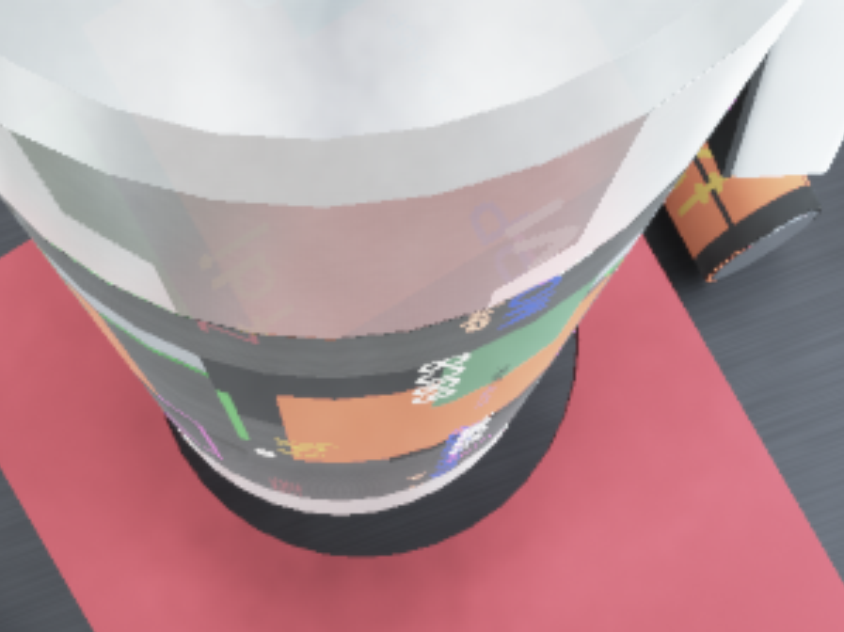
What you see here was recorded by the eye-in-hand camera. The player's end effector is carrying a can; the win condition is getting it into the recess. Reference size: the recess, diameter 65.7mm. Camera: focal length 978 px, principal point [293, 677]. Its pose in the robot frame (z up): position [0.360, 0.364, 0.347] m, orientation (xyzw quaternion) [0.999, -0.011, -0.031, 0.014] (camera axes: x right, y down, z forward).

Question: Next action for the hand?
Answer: Shift the can 3.2 mm right. Then guide it straight in.
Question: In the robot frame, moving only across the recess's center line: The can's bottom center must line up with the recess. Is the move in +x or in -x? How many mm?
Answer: 3.2 mm +x
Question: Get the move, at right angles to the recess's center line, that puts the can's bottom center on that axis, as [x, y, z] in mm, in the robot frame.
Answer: [3.2, -1.8, 0.0]
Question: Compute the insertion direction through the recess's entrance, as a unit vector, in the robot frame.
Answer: [0.00, 0.00, -1.00]
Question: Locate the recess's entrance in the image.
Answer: [363, 344]
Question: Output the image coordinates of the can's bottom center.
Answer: [342, 319]
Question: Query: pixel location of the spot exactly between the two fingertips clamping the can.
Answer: [338, 126]
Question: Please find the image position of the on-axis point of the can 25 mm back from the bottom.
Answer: [340, 249]
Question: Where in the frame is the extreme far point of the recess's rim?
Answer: [363, 129]
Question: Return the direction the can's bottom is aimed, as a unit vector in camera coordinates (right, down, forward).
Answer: [0.06, -0.02, 1.00]
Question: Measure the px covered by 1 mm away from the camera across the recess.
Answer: 6.5
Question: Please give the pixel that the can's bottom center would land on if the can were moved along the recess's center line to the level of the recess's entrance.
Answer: [342, 333]
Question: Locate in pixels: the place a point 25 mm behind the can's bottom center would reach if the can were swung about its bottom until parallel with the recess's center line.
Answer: [339, 250]
